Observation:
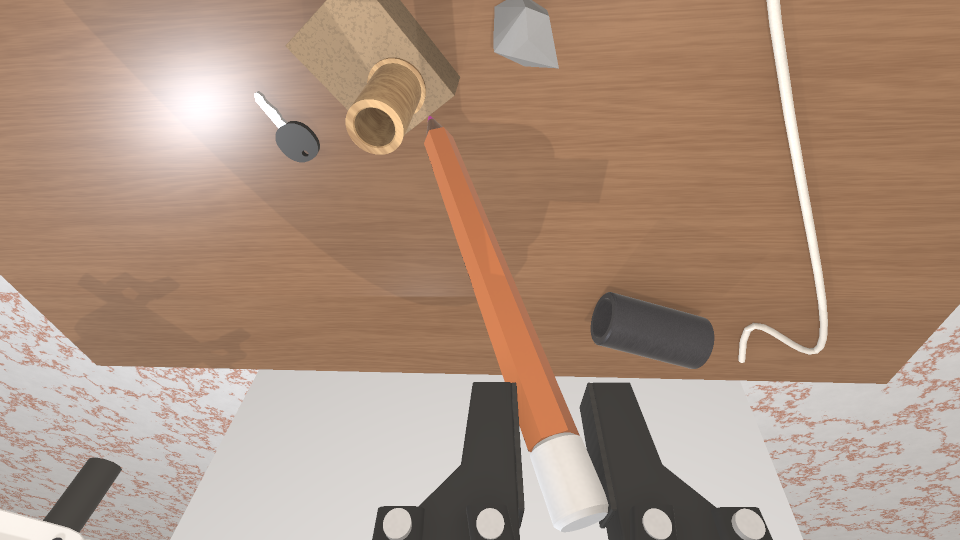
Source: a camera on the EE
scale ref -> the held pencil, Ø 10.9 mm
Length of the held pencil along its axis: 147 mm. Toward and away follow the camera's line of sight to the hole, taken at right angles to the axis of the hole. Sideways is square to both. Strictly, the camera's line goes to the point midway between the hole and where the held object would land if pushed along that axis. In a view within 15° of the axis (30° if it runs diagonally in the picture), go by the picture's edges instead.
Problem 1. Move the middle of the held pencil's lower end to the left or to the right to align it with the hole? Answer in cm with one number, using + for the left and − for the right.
1.71

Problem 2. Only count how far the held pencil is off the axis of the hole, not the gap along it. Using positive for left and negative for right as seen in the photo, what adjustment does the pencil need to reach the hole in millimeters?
+17.1 mm

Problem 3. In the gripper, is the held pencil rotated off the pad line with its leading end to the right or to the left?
Left

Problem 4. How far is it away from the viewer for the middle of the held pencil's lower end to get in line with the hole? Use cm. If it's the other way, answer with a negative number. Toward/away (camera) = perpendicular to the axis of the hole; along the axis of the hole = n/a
1.66

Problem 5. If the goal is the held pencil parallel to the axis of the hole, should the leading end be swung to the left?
No

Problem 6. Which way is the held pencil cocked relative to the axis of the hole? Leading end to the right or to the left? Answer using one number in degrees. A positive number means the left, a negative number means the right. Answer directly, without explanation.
19
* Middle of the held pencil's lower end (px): [429, 117]
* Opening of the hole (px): [374, 128]
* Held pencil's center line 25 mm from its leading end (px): [442, 151]
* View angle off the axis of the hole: 30 degrees
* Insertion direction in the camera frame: [0.08, -0.67, 0.74]
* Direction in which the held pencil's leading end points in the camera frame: [-0.26, -0.71, 0.65]
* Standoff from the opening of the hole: 0.13 cm
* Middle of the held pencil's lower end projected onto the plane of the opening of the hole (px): [430, 115]
